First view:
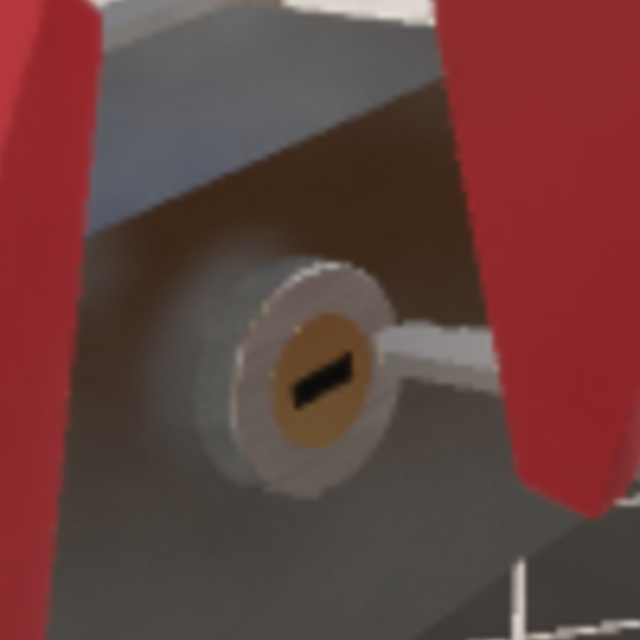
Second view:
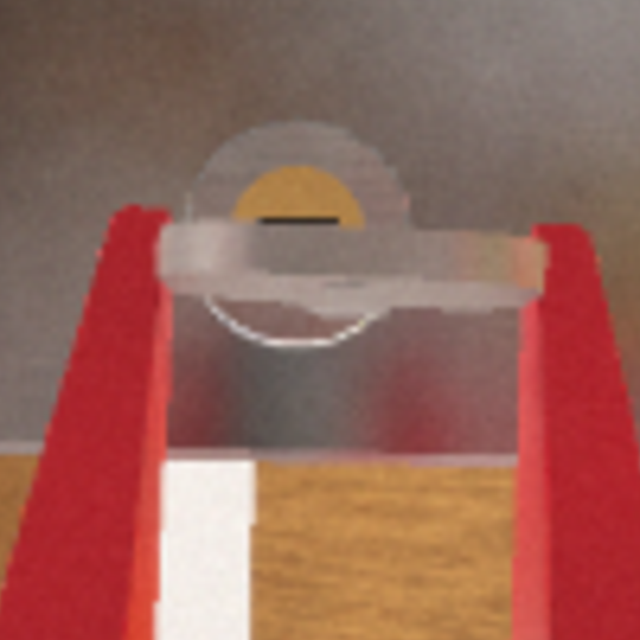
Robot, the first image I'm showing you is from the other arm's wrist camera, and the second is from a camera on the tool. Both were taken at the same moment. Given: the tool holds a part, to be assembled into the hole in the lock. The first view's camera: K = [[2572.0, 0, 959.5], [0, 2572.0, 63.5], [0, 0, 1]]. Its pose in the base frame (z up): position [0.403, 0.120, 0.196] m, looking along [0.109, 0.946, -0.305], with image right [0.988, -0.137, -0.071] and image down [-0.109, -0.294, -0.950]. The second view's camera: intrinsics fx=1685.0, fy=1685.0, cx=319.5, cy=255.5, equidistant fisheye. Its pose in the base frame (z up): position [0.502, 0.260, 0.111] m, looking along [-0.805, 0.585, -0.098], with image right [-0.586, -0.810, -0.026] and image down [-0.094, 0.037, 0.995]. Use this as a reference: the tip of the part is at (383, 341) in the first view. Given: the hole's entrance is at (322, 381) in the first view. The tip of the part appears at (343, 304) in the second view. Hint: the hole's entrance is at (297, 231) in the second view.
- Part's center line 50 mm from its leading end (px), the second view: (353, 253)
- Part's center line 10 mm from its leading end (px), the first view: (466, 355)
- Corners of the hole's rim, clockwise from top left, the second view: (257, 216), (338, 218), (338, 247), (256, 245)
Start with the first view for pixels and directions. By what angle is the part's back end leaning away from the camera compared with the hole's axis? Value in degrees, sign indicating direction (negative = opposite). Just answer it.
2
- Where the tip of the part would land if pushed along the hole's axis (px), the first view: (280, 320)
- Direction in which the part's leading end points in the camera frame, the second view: [0.00, 0.10, 1.00]
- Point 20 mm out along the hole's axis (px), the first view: (473, 415)
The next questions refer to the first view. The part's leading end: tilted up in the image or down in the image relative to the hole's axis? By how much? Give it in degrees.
Down, 2 degrees
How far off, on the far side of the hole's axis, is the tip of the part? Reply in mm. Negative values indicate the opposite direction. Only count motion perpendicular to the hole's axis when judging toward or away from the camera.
-7.8
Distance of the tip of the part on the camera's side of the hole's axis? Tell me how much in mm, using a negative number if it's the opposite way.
7.8
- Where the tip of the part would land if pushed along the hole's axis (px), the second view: (334, 313)
